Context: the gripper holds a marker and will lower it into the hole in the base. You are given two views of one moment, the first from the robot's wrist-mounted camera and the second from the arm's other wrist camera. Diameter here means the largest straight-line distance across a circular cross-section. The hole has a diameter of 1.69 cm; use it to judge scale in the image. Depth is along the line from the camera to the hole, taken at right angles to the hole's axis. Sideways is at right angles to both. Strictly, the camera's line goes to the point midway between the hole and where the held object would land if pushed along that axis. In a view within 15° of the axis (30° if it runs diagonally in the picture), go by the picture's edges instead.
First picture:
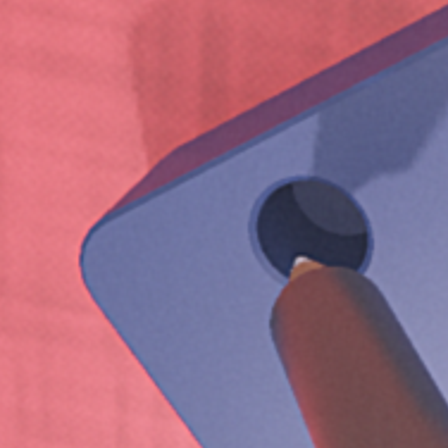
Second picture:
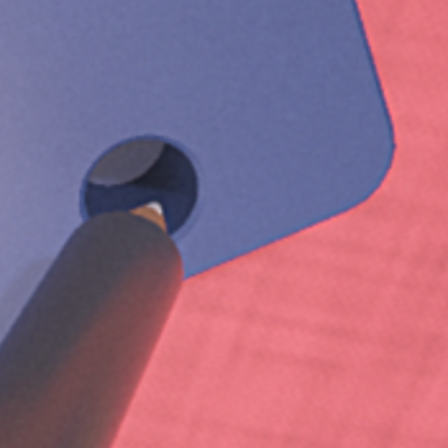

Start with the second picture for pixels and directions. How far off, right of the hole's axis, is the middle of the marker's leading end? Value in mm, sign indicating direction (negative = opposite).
0.7

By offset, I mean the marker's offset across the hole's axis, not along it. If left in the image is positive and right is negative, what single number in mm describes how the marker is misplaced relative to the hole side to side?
-0.7 mm

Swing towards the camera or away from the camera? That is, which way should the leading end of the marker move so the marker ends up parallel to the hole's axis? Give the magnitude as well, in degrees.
12.0° towards

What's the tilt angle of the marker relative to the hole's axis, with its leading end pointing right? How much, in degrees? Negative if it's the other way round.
17.4

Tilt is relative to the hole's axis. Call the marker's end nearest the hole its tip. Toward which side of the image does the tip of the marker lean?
Right
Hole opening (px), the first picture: [311, 237]
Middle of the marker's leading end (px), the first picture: [300, 262]
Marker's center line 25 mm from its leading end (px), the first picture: [332, 326]
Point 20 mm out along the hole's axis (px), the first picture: [282, 284]
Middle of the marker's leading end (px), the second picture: [154, 208]
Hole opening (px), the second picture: [142, 196]
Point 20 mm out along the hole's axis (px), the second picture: [169, 251]
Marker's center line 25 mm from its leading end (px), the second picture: [119, 273]
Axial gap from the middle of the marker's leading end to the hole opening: 7.7 mm
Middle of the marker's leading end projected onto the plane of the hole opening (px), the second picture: [144, 188]
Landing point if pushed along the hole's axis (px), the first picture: [311, 245]

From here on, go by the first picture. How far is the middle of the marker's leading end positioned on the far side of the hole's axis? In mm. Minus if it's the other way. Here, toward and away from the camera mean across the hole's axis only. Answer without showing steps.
1.1
